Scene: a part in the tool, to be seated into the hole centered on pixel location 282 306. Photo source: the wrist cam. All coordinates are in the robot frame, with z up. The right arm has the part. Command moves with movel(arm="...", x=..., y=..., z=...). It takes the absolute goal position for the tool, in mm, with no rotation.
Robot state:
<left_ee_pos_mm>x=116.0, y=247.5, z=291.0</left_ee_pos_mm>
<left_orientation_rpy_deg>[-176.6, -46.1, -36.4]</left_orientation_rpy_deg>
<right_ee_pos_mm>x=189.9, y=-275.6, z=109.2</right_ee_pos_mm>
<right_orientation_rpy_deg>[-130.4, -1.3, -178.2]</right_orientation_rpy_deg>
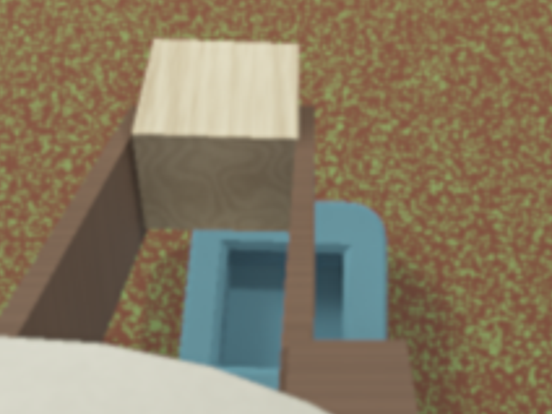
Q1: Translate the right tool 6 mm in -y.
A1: movel(arm="right", x=189.9, y=-281.6, z=109.2)
